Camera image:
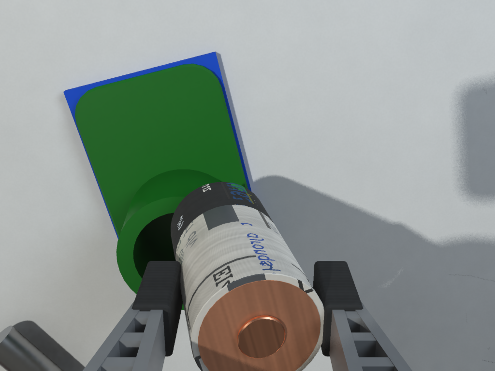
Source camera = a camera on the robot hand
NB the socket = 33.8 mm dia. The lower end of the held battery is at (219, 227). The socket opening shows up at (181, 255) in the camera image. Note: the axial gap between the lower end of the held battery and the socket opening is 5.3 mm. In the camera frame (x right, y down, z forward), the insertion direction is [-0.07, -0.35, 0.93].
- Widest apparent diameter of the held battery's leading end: 97 px
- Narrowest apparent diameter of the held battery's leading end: 86 px
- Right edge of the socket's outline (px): (228, 256)
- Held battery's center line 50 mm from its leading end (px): (250, 309)
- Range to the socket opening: 19.5 cm
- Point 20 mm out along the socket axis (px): (178, 285)
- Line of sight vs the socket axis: 28°
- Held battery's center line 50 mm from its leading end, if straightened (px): (223, 310)
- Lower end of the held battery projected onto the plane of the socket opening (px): (219, 220)
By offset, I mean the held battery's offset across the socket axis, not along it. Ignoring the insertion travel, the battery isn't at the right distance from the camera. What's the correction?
Move it farther from the camera.
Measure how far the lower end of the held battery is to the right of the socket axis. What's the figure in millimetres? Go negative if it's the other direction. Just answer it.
13
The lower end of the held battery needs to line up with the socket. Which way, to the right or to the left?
Left
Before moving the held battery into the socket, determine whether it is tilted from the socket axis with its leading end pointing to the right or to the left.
Left
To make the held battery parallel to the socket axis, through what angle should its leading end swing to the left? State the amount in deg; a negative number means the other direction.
-8
